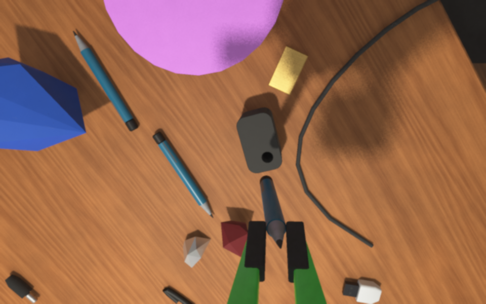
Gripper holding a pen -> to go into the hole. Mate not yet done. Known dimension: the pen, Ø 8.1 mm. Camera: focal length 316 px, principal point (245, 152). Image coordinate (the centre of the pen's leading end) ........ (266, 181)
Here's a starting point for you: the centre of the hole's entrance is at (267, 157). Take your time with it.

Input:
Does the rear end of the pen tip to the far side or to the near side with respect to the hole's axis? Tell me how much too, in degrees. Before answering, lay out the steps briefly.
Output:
If it were straight, the pen would be seen about 21° from end-on
It's seen about 16° from end-on
Its rear end leans 21 - 16 = 5° to the near side, so its leading end points to the far side
Answer: near side, 5°
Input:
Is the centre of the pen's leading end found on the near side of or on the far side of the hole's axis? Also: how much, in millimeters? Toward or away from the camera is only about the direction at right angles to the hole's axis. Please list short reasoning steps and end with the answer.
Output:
Leading end at (266, 181), hole at (267, 157)
Gap along the axis ≈ 37.0 mm
Pushed straight in, it lands at (267, 163)
Its miss has a component of 5.8 px to the far side
Scale that way ≈ 1.33 px/mm
Offset = 5.8 / 1.33 = 4.4 mm
Answer: far side, 4.4 mm
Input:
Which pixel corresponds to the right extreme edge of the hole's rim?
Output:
(273, 157)
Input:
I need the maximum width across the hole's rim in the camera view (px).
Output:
12 px
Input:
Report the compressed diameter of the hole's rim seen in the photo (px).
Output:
11 px
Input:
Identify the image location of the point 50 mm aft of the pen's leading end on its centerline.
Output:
(272, 210)
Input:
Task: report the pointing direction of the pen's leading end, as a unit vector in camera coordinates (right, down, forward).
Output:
[0.01, -0.18, 0.98]
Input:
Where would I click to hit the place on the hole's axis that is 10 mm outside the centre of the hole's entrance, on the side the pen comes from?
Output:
(267, 161)
